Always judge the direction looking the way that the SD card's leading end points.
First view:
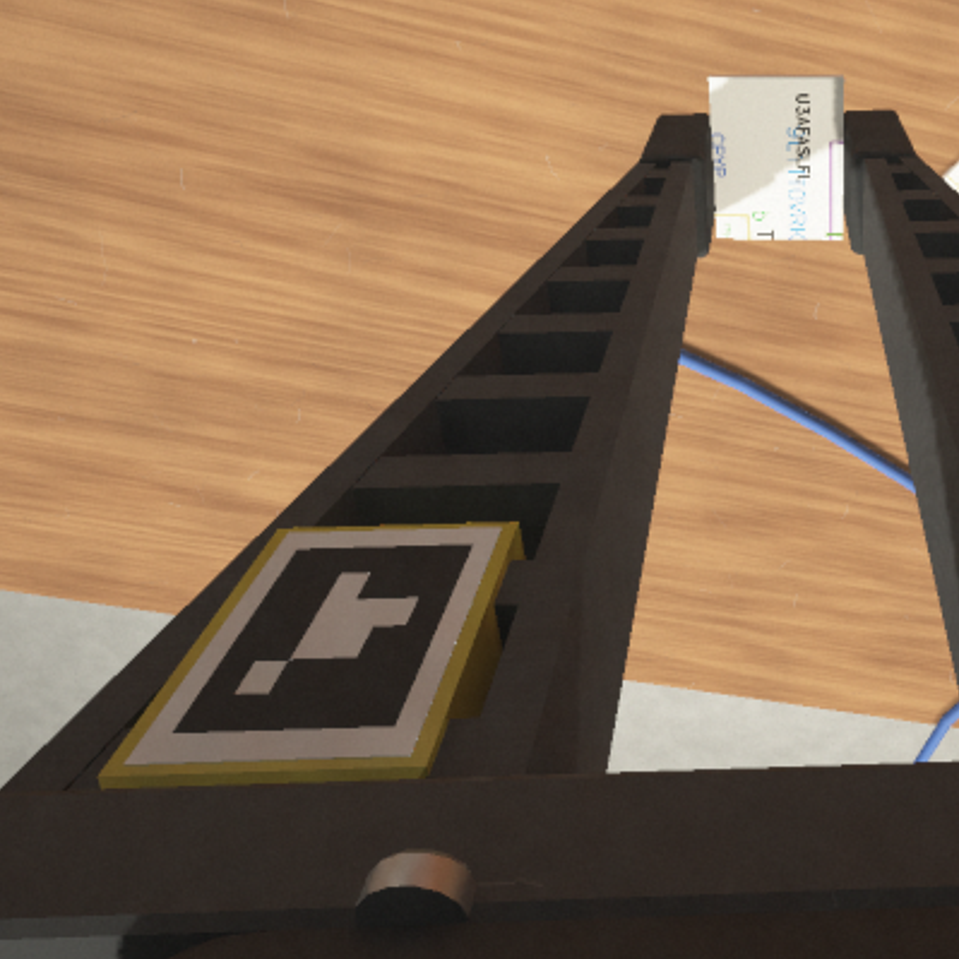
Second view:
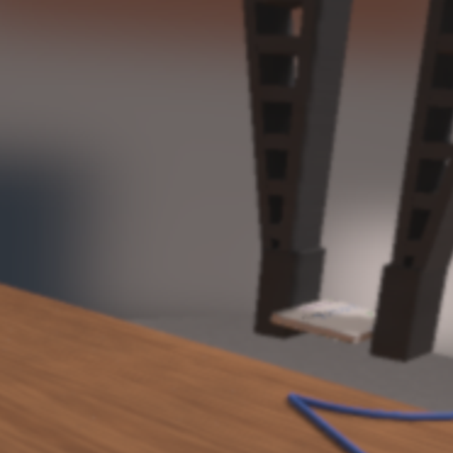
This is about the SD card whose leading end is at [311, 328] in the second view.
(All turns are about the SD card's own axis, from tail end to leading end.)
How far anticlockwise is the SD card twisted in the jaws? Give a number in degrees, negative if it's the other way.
4.5
